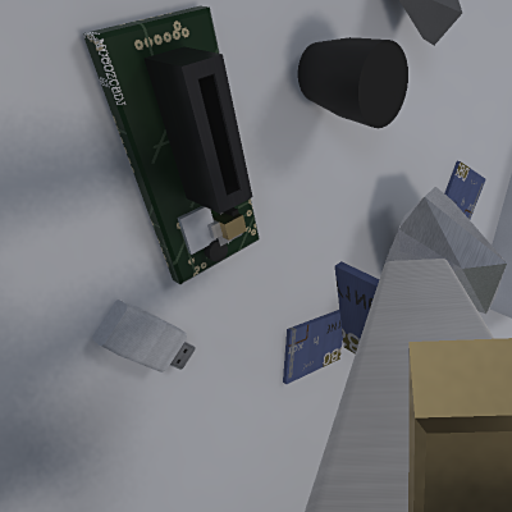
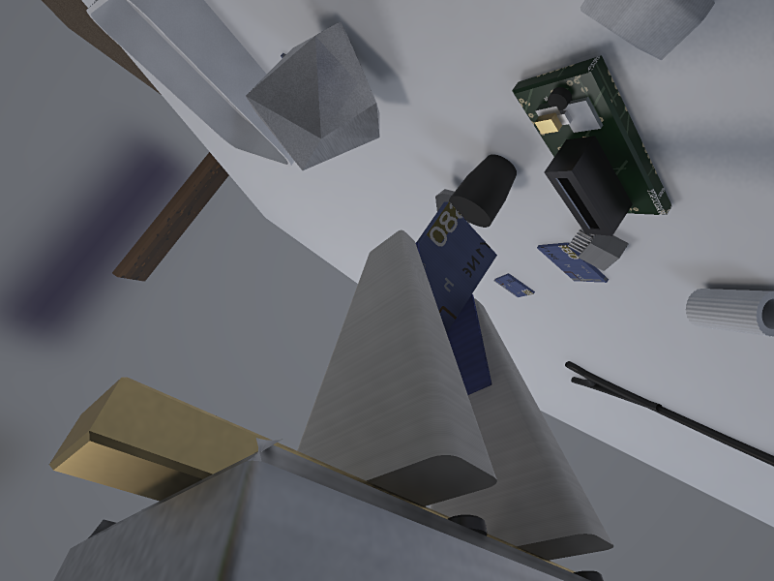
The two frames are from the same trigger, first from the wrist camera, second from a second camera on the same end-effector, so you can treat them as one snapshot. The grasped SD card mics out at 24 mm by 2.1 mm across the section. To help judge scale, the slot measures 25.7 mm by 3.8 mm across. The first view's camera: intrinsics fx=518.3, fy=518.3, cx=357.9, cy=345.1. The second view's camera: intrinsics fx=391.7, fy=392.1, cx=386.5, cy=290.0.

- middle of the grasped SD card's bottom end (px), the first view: (342, 306)
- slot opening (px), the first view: (221, 139)
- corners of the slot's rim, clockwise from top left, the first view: (199, 80), (214, 75), (240, 189), (227, 195)
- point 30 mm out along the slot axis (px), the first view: (316, 171)
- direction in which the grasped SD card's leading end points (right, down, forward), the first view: [-0.74, -0.43, 0.53]
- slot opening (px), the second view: (579, 205)
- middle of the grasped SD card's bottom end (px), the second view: (472, 229)
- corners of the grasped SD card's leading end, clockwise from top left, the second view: (444, 201), (449, 201), (497, 254), (492, 254)
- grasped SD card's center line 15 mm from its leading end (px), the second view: (443, 272)
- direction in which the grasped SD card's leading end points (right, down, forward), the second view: [0.56, -0.82, 0.13]
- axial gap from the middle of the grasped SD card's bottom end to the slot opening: 34 mm
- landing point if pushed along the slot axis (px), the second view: (536, 136)
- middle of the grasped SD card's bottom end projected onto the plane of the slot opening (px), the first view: (246, 258)

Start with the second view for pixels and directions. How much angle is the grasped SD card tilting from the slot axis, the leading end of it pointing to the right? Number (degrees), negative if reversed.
-1

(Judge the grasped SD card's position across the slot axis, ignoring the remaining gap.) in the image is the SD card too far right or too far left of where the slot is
too far left

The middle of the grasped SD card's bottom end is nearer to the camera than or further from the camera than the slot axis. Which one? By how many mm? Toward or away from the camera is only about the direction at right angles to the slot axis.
21 mm nearer

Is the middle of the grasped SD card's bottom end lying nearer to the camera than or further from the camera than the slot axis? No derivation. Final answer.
nearer

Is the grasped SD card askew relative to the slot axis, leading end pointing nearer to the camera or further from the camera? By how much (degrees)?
1° further

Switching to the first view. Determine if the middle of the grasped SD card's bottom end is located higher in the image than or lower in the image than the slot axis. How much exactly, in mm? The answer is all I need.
24 mm lower

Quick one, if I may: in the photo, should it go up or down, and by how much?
Up, 24 mm
